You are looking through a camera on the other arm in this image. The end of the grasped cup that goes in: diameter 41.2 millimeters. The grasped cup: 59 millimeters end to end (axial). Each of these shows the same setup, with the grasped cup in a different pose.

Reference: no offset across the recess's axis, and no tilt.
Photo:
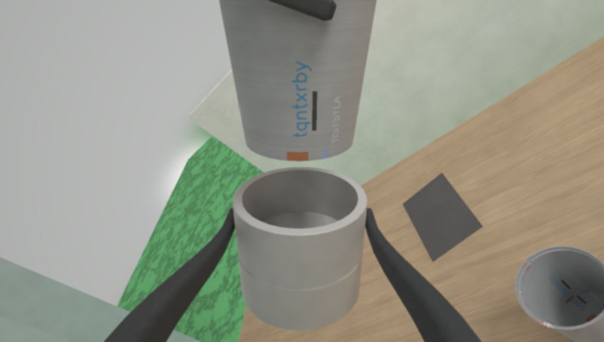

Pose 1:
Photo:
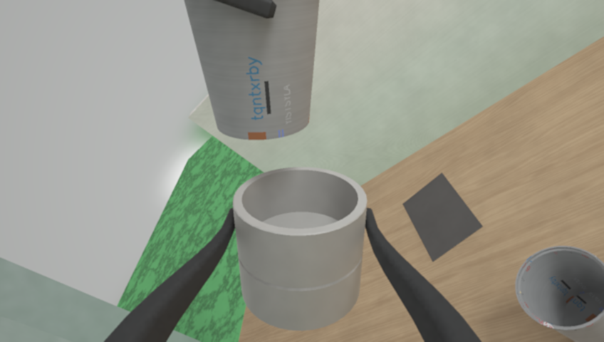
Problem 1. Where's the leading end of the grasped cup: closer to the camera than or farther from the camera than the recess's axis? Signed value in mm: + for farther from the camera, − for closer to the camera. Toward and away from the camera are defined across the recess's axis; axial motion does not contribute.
+26.8

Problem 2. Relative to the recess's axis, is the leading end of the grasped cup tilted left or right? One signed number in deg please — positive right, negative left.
+1.4

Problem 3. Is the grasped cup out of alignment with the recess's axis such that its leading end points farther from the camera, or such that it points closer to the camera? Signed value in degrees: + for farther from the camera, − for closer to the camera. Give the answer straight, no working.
+2.7

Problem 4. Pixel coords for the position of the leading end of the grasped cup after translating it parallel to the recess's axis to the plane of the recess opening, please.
(266, 168)

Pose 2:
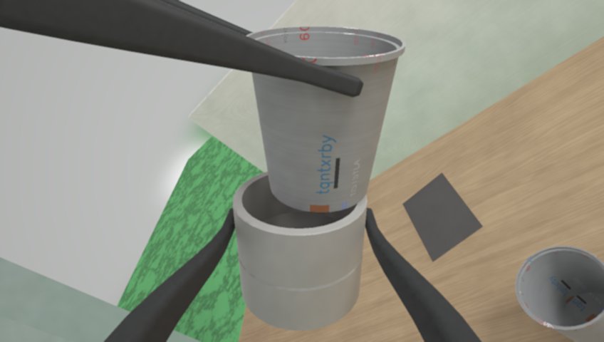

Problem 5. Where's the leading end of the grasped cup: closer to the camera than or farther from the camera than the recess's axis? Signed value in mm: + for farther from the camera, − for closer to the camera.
+4.9

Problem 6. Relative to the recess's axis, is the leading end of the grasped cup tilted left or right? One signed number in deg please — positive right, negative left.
-0.8

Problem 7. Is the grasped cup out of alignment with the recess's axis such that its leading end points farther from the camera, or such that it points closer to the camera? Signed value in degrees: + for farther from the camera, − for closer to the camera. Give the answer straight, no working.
+3.9

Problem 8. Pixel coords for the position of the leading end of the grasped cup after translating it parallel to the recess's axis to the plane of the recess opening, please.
(318, 189)

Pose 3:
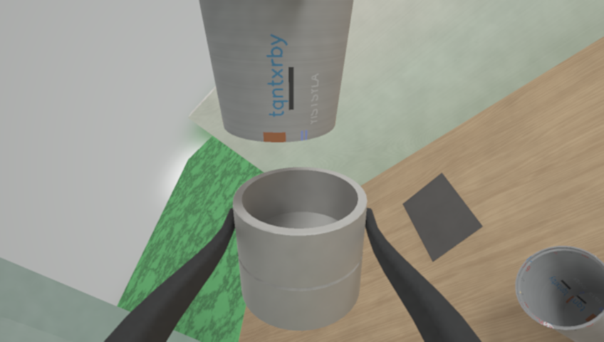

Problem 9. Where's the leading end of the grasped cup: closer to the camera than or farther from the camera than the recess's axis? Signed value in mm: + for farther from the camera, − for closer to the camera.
-1.3

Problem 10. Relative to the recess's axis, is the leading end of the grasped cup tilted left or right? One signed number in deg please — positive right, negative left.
-0.7

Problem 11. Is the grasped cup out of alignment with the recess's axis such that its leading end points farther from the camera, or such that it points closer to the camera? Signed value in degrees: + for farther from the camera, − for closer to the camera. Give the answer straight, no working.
-0.7

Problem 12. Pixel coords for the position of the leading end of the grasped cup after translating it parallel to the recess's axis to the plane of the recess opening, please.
(282, 197)

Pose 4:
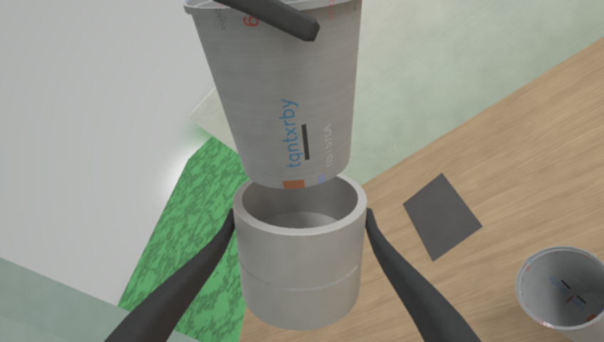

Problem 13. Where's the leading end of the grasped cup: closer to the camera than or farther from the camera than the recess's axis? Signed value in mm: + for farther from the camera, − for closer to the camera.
-2.9

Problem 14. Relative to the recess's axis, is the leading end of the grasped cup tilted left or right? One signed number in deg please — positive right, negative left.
+5.4

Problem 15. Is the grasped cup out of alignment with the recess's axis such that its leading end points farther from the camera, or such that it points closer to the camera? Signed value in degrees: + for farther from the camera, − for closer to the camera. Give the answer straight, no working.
+5.5

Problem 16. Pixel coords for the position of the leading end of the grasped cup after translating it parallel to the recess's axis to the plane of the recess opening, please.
(297, 198)

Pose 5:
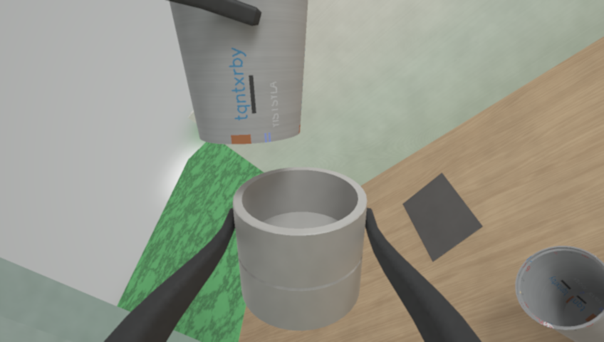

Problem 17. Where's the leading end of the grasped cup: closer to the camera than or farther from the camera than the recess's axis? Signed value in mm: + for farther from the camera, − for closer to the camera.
+13.7

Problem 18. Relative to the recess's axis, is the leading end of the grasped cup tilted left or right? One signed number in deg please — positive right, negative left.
+1.0

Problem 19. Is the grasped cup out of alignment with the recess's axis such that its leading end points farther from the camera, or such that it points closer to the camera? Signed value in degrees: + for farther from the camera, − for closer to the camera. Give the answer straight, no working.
-10.0

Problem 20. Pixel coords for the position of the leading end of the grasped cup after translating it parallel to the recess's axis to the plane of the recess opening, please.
(254, 181)

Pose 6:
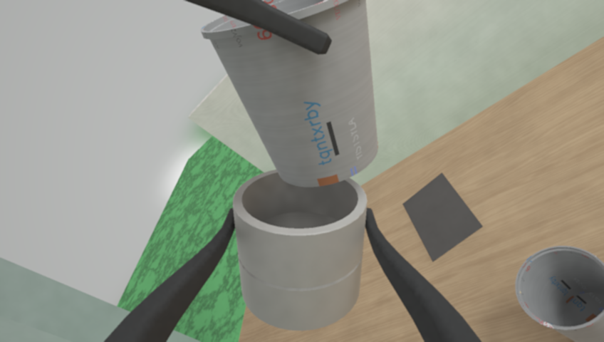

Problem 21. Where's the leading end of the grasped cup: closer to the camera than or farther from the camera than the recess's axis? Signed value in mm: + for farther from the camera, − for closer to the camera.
+2.4

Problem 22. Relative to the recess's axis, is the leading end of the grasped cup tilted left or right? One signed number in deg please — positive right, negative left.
+15.5

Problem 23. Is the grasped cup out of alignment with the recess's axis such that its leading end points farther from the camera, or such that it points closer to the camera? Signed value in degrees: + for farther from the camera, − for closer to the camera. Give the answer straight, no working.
+5.8

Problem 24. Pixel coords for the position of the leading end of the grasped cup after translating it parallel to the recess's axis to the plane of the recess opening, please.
(325, 192)

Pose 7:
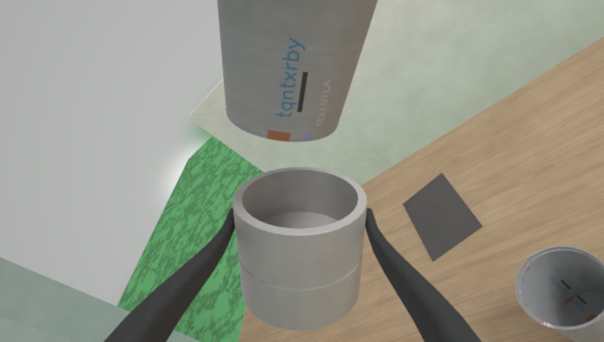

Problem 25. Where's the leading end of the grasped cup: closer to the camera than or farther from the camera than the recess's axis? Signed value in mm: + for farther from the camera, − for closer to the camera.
-1.2

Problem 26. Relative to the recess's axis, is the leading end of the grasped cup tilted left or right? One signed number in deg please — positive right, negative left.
-7.9

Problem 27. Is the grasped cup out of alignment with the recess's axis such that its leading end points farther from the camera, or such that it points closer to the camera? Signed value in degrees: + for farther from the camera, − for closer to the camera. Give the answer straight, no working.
+6.7

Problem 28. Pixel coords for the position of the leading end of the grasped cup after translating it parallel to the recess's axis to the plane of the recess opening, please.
(285, 196)
